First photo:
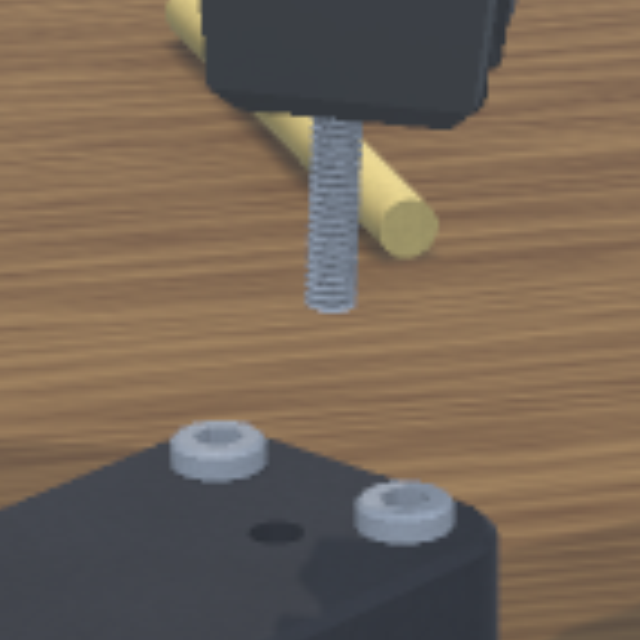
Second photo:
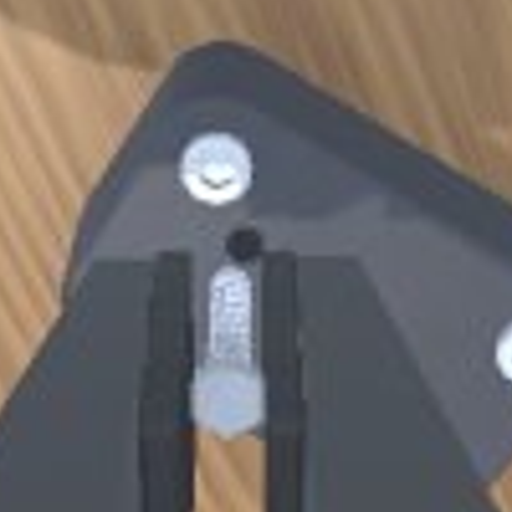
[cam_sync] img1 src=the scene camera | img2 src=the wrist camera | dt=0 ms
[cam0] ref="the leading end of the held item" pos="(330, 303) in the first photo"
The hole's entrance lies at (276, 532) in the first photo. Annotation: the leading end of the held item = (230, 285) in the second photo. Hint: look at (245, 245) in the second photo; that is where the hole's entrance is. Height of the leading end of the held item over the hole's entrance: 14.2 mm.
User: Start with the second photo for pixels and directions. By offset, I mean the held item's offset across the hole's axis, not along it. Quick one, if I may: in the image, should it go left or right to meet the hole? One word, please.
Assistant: right
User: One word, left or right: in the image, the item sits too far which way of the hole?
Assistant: left
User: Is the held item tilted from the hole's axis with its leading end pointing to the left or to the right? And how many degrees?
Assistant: left, 1 degree
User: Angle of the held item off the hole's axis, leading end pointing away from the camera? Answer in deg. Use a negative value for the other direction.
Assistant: 3
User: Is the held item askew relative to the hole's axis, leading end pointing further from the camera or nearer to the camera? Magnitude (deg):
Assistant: further, 3 degrees
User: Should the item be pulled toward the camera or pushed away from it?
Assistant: pushed
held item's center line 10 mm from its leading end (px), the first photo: (336, 141)
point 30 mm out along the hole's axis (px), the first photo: (267, 42)
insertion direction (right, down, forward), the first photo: [-0.03, 0.93, 0.38]
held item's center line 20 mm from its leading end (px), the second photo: (227, 403)
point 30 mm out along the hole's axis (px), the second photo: (231, 428)
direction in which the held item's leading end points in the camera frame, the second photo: [0.00, -0.42, 0.91]
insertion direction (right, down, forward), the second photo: [0.03, -0.47, 0.88]
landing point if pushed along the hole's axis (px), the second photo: (236, 209)
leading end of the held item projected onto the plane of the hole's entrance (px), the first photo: (334, 531)
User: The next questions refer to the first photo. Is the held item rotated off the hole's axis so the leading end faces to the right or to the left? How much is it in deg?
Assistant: left, 3 degrees
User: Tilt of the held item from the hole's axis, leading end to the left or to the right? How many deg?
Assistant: left, 3 degrees
